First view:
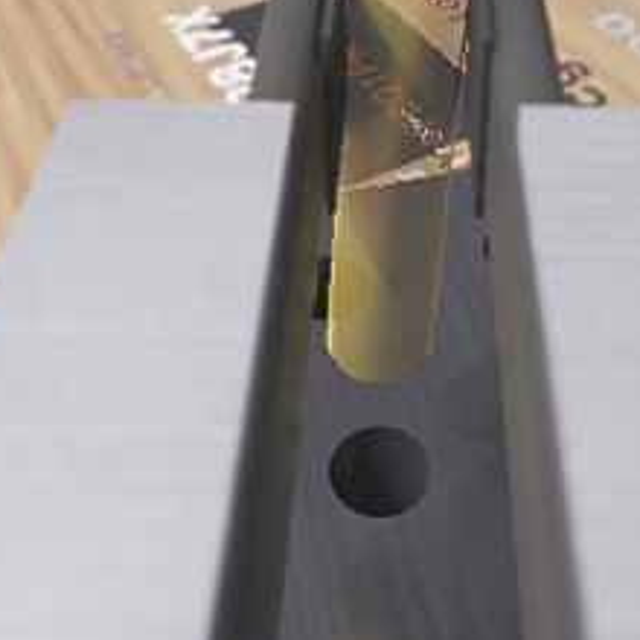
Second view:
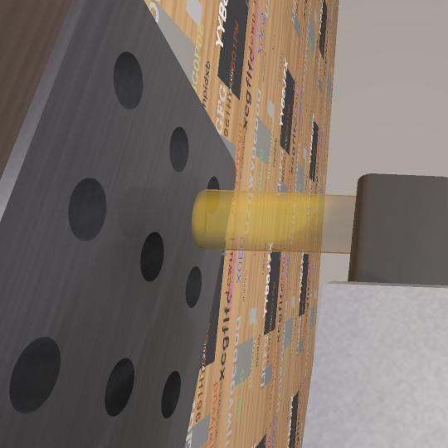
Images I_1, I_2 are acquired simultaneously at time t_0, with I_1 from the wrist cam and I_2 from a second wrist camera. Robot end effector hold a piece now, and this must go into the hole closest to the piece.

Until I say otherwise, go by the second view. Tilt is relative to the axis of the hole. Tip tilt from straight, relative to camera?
6° toward the camera.

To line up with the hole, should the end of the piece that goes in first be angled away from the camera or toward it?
away

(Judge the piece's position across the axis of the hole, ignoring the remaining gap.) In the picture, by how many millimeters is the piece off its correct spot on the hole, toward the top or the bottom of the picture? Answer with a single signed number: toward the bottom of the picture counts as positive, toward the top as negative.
+0.7 mm

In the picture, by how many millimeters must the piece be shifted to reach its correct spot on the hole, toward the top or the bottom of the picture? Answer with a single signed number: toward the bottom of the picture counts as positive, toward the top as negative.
-0.7 mm

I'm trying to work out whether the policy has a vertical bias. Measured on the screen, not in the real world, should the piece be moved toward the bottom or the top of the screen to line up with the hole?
Top
